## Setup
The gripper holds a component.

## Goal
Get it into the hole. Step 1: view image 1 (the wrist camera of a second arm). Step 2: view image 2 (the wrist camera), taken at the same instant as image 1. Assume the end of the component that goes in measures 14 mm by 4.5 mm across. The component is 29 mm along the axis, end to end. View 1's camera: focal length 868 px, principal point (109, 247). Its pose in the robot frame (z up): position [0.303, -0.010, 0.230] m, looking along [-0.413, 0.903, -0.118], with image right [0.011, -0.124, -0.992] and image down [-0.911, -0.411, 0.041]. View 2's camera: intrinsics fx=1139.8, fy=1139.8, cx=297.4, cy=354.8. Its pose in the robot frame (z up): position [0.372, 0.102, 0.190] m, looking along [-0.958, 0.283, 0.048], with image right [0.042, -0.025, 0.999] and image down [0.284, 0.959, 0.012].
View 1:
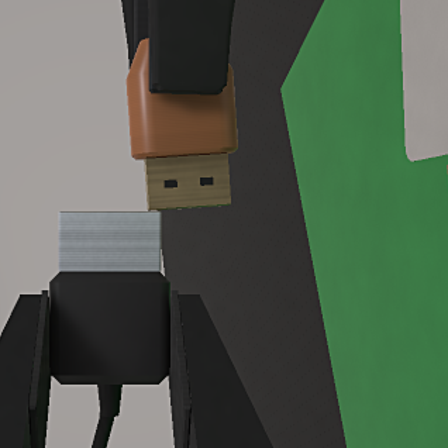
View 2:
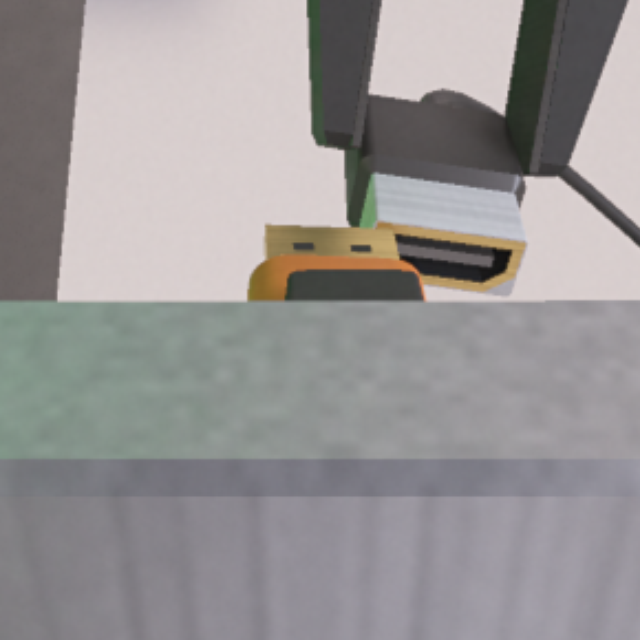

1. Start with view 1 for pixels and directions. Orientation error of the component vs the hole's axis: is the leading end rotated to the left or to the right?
right
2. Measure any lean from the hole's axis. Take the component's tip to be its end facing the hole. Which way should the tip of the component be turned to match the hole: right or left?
Left
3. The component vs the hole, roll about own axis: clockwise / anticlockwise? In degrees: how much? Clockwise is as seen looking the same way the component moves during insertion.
anticlockwise, 4°
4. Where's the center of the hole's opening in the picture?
(109, 211)
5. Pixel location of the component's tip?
(188, 208)
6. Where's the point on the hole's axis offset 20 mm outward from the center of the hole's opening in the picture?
(109, 95)
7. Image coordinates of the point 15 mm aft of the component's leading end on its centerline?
(182, 120)
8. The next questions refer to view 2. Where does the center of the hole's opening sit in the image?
(444, 259)
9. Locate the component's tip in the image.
(327, 242)
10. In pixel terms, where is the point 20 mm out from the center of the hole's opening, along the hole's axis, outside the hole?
(463, 374)
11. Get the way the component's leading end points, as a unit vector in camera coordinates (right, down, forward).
[-0.06, -0.64, 0.77]
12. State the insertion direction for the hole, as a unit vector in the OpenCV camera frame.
[0.01, -0.63, 0.78]
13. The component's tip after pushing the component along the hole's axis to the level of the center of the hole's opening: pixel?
(327, 239)
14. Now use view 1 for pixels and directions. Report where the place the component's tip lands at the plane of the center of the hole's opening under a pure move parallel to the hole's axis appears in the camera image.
(188, 211)
